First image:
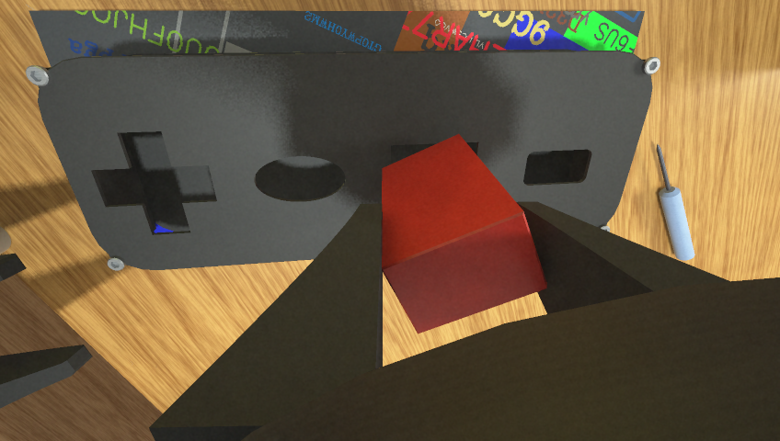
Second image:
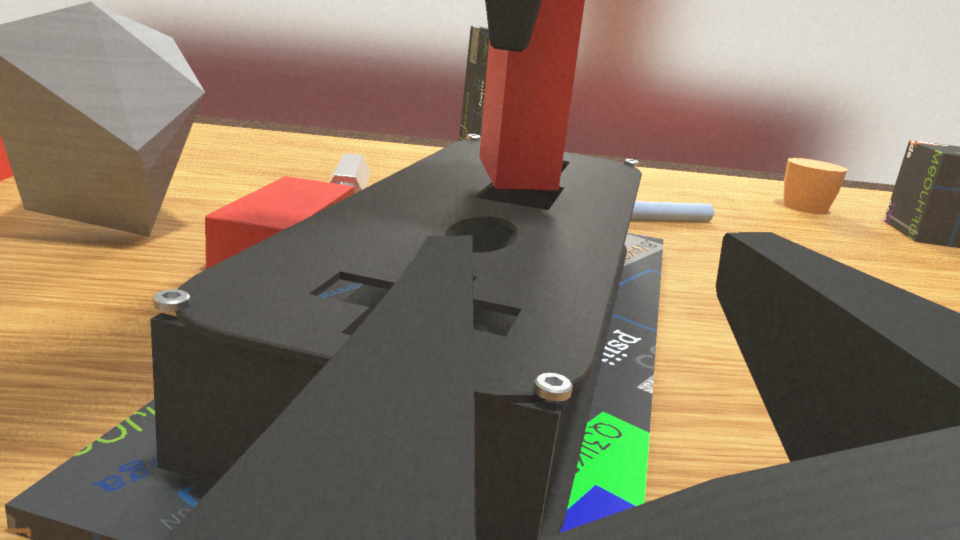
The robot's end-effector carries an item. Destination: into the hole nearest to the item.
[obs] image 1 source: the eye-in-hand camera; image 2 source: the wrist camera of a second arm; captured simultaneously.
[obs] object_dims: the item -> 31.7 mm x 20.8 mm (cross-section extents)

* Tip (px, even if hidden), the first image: [429, 174]
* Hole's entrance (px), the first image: [433, 173]
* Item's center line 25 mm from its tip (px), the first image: [438, 199]
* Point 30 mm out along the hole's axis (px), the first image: [453, 202]
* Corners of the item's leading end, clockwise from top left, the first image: [383, 168], [458, 135], [475, 180], [404, 210]
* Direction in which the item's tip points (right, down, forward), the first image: [-0.01, -0.44, 0.90]
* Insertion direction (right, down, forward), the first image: [-0.12, -0.44, 0.89]
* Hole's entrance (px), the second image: [521, 192]
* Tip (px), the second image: [516, 174]
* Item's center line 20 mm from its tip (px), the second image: [523, 115]
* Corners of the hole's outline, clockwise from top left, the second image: [473, 197], [498, 176], [564, 187], [548, 210]
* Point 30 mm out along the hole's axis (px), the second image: [533, 103]
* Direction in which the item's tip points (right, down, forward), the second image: [-0.08, 0.90, 0.44]
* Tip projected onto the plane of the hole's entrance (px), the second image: [514, 193]
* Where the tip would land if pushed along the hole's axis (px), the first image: [426, 169]
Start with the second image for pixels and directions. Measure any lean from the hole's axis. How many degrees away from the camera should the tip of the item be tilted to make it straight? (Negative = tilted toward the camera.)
-5.9°
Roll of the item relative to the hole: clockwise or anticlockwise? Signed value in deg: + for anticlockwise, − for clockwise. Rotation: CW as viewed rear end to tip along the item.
24.3
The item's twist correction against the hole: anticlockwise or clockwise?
The twist correction is clockwise.
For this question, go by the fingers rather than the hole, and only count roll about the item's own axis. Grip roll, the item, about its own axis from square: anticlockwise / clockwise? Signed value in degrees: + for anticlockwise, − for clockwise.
24.3
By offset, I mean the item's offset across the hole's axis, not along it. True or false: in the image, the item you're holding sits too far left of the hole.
True
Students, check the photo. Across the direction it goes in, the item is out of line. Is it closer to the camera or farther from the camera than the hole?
Closer
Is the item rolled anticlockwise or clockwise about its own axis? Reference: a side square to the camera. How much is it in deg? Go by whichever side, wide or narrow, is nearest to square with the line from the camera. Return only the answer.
13.6 deg anticlockwise
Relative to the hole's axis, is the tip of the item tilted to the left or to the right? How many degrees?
1.2 deg right
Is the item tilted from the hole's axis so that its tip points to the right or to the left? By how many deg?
1.2 deg right
